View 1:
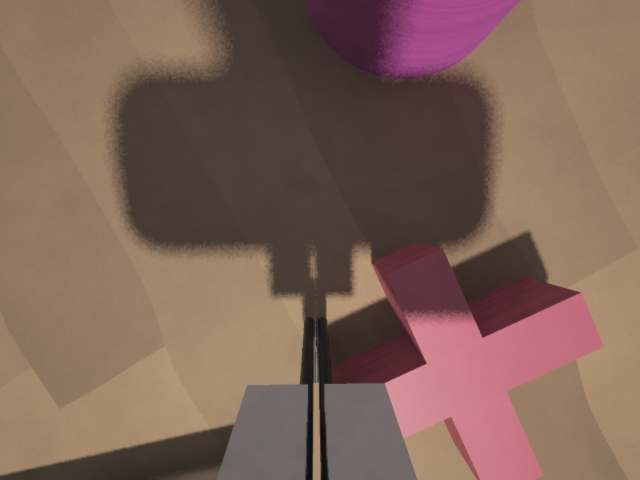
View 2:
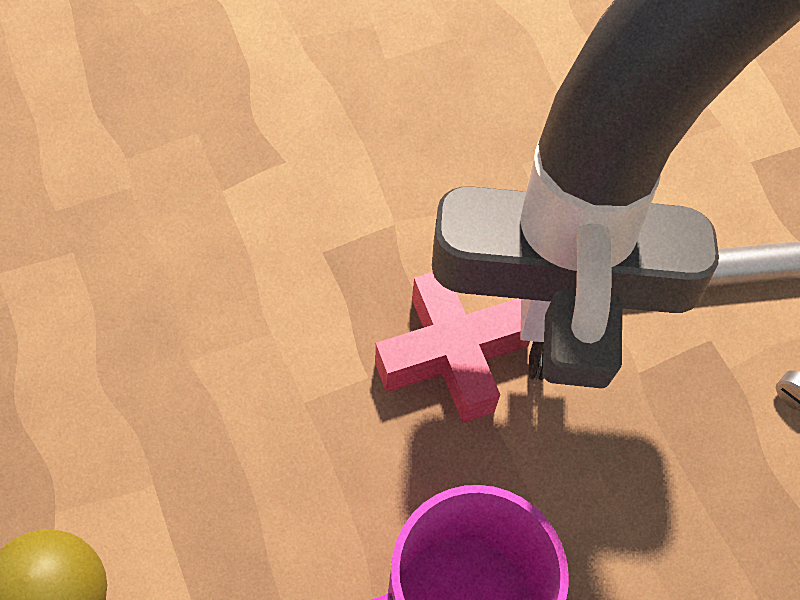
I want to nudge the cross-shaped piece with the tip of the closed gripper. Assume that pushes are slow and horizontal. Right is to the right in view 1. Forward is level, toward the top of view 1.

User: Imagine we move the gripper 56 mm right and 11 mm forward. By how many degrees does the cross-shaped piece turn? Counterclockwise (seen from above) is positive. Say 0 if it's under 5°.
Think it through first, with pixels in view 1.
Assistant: The push goes from (315, 336) to (465, 307).
In view 1, it goes mostly right.
The center of mass is at (449, 359). Projected to the push's height, it's at (440, 350).
The push's line passes above the center of mass.
Pushing right, above the center of mass, turns it clockwise.
Answer: -27

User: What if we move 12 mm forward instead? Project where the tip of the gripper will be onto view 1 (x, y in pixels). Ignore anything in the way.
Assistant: (315, 304)

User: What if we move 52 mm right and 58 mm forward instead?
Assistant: (459, 178)
